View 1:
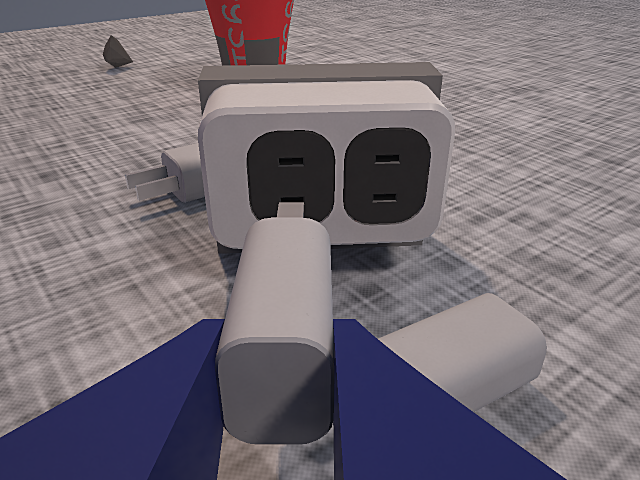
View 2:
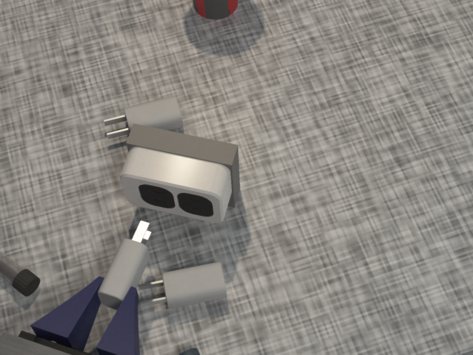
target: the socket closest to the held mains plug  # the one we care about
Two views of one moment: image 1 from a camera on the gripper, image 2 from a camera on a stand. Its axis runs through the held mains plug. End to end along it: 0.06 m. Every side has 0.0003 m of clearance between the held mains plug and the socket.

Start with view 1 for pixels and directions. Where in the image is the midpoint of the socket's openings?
[291, 182]
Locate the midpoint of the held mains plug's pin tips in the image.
[292, 226]
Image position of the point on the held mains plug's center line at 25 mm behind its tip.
[287, 279]
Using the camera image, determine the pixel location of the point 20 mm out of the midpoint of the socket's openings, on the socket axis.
[294, 215]
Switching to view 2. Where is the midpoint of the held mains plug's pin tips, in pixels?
[146, 226]
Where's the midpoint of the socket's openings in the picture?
[156, 196]
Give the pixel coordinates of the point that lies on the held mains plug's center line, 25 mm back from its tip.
[132, 257]
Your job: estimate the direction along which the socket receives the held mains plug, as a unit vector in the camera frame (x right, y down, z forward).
[0.25, -0.85, 0.47]
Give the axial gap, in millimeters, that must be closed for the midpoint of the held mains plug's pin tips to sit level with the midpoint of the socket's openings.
23.2 mm
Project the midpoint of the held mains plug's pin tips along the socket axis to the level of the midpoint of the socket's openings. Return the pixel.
[156, 197]
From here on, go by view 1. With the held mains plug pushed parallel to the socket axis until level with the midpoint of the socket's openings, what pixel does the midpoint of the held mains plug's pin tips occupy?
[289, 186]
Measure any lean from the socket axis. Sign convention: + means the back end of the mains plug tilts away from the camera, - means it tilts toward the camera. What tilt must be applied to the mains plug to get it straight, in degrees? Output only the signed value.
+3
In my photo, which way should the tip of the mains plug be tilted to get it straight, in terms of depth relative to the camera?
Toward the camera
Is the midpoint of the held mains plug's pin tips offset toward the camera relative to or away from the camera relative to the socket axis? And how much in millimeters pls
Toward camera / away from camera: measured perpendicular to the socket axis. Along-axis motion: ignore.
1.6 mm away
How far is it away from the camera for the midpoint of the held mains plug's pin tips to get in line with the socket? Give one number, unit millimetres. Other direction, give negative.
-1.6
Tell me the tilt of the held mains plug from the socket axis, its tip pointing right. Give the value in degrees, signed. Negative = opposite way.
4
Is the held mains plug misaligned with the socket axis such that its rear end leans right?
no
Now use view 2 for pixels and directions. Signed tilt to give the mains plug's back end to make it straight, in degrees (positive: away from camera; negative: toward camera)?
+2°
